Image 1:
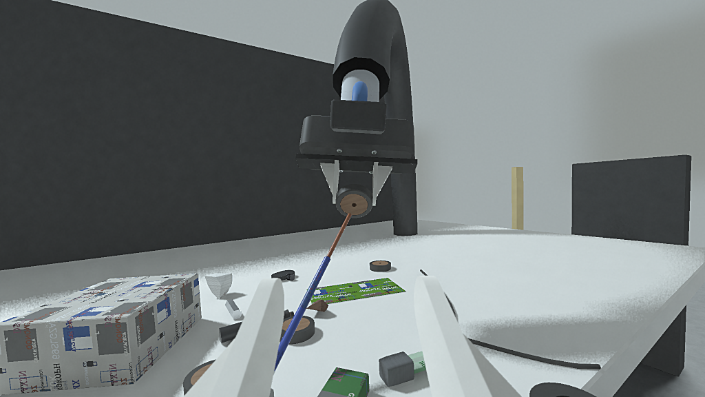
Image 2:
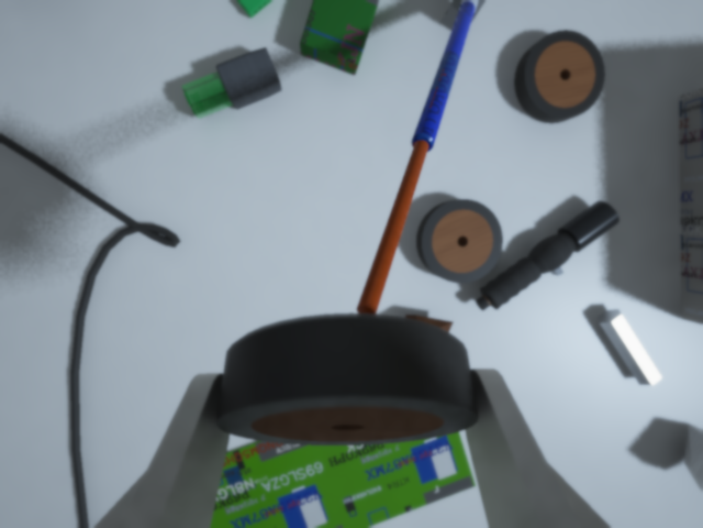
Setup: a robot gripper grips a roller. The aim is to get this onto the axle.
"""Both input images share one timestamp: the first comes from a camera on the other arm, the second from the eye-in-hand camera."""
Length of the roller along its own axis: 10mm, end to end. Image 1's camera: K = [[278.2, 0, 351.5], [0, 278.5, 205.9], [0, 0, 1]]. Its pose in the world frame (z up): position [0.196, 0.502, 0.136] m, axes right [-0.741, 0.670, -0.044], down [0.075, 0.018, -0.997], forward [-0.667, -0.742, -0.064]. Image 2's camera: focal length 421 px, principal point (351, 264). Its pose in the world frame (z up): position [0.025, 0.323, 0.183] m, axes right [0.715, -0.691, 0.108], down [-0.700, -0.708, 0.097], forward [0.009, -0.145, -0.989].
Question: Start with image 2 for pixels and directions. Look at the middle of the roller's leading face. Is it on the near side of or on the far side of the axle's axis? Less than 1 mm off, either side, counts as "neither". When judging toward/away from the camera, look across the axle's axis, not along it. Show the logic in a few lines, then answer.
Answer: Image 2: leading end at (346, 359), axle at (364, 315)
Image 1: leading end at (354, 205), axle at (350, 213)
Let g be the gap along the axis, d the offset away from image 2's camera, and s the offset to the right in image 2
s ≈ -0.5 mm
In image 2 it looks 7.2 mm out along the axis: 0.86 g + 0.52 d = 7.2
In image 1 it looks 9.4 mm out along the axis: 0.8 g - 0.55 d - 0.25 s = 9.4
Solving: g = 9.9 mm, d = -2.5 mm
So: near side
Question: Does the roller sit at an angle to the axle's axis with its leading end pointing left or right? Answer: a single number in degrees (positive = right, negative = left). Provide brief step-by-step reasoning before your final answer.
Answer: Leading end at (346, 359)
10 mm back along its center line: (347, 428)
If it were straight, that would be at (325, 422)
The difference has a component of 23.3 px right
At about 7.16 px/mm, that's 23.3 / 7.16 = 3.3 mm
Its back end leans asin(3.3 / 10) = 19° that way, so its leading end points left
So: -19
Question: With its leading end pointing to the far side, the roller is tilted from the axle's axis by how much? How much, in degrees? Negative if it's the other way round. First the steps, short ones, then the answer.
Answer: If it were straight, the roller would be seen about 65° from end-on
It's seen about 72° from end-on
Its back end leans 72 - 65 = 7° to the far side, so its leading end points to the near side
So: -7
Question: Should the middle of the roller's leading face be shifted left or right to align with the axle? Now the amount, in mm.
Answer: right, 0.5 mm
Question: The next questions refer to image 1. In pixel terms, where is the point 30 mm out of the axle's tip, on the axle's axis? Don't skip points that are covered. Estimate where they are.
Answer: (360, 192)
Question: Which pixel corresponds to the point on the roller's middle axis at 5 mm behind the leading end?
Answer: (354, 201)
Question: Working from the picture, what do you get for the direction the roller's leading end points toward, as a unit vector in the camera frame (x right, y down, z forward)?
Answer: [-0.05, 0.64, -0.76]
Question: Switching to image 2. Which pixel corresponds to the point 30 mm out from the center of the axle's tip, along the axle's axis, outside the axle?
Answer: (301, 504)
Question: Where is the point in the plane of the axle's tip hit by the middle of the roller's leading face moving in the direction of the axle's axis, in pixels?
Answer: (364, 307)
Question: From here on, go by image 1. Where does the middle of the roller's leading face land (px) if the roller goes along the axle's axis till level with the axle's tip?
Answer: (350, 212)
